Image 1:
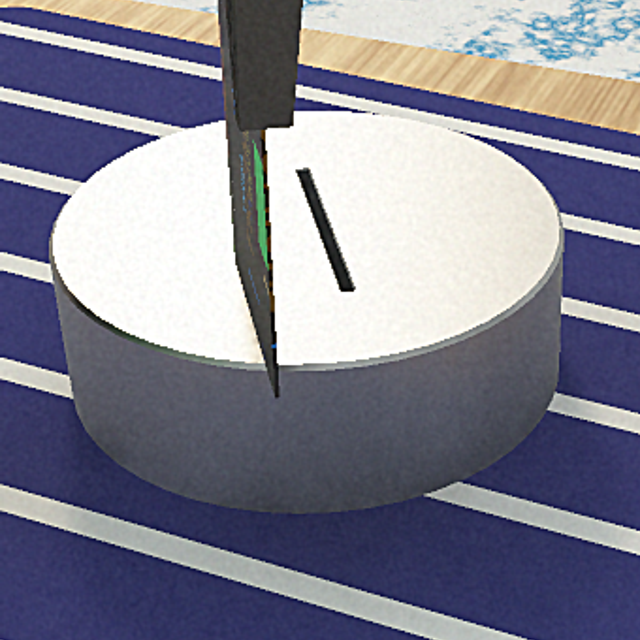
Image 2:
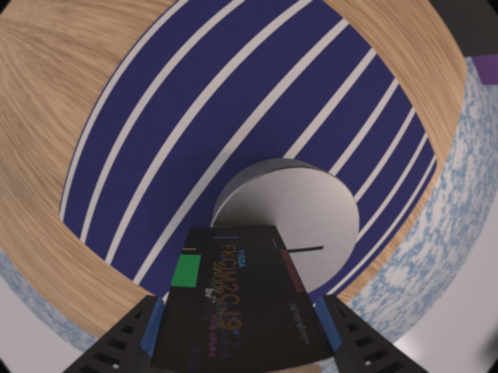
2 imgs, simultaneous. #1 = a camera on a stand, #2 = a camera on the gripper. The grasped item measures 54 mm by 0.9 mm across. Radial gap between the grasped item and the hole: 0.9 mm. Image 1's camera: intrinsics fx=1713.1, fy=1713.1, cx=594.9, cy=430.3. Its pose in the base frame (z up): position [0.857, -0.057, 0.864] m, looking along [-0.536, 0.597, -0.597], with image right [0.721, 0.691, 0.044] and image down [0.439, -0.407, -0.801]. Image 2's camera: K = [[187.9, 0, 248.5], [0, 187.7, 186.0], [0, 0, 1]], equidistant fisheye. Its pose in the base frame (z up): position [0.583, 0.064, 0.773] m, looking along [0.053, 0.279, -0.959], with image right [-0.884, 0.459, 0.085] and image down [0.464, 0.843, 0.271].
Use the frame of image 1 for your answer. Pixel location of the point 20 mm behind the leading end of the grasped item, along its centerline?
(250, 239)

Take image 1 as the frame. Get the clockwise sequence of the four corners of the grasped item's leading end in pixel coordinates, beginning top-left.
(235, 264), (239, 264), (278, 394), (273, 394)

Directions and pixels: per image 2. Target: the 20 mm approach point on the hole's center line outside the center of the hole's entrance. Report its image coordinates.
(296, 269)

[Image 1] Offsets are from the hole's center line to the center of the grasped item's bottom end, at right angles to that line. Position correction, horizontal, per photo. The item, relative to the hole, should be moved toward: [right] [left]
Right

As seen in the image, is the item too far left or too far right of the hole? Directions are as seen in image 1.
Too far left

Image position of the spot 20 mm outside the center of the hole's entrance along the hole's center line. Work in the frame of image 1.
(319, 146)

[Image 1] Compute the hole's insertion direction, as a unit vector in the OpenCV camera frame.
[-0.04, 0.80, 0.60]

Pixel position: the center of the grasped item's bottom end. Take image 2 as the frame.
(233, 227)

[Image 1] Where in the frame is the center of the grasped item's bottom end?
(255, 325)

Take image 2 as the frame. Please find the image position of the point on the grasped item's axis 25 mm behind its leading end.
(234, 251)

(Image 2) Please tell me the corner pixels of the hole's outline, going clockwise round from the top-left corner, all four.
(248, 252), (323, 246), (323, 249), (247, 255)

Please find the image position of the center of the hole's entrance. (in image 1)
(324, 226)

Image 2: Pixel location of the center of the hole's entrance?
(287, 251)

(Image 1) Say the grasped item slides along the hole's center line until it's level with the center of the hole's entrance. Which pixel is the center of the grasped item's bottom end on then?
(255, 328)

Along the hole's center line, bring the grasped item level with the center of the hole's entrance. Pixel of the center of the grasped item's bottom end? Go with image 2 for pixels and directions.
(233, 227)

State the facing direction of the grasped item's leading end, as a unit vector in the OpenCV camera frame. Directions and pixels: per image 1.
[-0.06, 0.81, 0.58]

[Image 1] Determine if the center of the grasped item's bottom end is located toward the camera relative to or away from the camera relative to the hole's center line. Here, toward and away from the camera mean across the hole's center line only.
Toward

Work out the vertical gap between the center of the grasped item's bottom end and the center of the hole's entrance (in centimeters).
0.06 cm

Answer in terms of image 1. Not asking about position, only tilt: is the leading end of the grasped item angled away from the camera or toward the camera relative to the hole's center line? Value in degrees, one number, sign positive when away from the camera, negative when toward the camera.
-1

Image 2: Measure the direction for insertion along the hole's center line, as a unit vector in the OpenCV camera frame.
[-0.08, -0.27, 0.96]

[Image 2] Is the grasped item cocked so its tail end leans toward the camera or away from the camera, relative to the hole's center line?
Away

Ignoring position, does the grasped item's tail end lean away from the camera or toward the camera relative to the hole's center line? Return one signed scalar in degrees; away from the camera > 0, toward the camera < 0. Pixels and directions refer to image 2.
2
